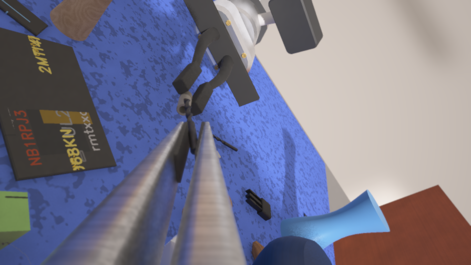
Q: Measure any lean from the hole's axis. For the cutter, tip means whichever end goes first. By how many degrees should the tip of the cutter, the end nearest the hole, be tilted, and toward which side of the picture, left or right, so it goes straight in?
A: 8° to the right

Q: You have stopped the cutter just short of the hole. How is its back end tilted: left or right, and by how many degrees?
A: Right, 8°

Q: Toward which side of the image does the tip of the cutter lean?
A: Left

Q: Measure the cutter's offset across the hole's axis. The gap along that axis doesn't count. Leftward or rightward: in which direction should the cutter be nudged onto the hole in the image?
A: Leftward

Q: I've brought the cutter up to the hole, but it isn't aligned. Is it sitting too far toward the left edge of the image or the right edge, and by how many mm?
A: The right edge, 1.0 mm

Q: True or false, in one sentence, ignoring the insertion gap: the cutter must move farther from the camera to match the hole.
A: True, it must move farther from the camera.

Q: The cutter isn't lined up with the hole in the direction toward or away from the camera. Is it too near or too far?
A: Too near

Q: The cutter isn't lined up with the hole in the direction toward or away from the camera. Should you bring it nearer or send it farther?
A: Farther
